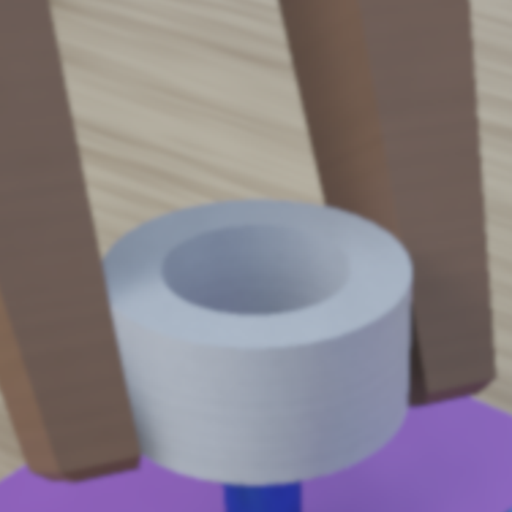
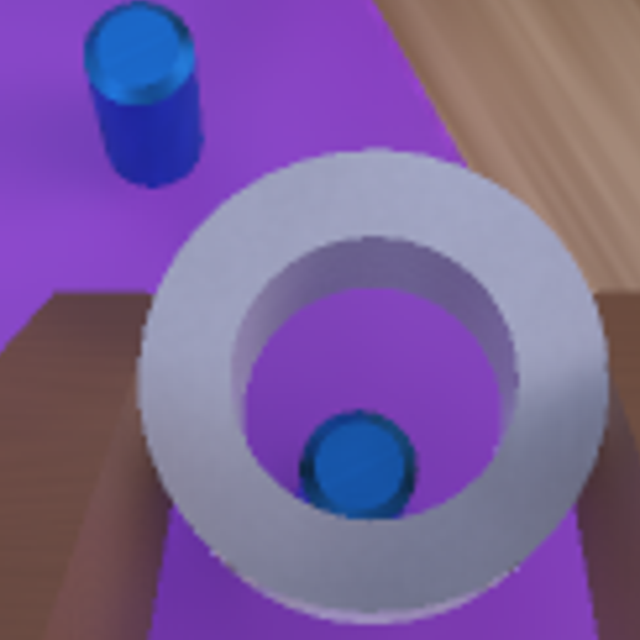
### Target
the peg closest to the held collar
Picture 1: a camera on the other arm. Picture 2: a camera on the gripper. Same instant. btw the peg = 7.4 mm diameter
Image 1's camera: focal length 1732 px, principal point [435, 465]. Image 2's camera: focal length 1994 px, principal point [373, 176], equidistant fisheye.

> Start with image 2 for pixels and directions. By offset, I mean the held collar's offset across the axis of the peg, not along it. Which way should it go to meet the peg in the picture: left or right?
Left
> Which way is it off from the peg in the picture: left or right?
Right
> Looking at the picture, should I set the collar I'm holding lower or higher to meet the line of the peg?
lower
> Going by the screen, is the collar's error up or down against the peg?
The error is up on the screen.
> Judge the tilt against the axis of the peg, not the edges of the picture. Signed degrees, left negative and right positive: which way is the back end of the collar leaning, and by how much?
-2.3°
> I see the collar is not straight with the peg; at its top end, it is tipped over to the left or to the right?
It is tipped to the left.
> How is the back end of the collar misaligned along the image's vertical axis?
Tilted down
